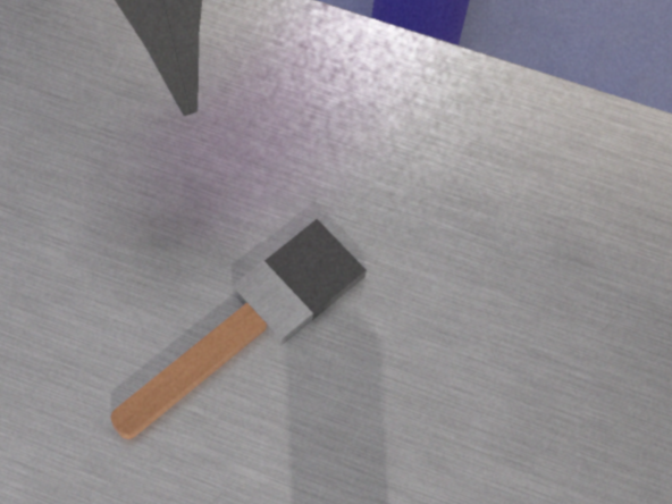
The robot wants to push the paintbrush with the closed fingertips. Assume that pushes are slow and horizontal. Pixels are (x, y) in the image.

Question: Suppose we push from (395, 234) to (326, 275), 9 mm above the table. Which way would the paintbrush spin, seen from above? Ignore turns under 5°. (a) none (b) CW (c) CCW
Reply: a

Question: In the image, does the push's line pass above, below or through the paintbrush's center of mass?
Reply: Through it

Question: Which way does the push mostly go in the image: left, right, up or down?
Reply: left
